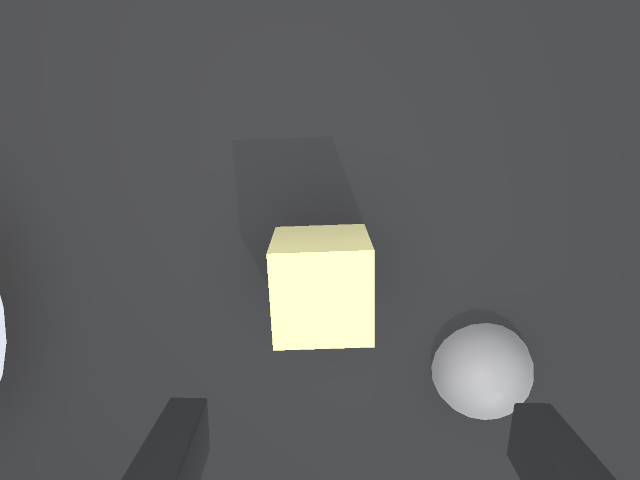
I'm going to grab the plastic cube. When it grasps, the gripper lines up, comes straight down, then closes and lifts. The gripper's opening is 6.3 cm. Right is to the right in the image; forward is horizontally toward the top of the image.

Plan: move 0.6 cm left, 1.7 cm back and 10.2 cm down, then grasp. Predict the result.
It's held firmly, and lifts cleanly.
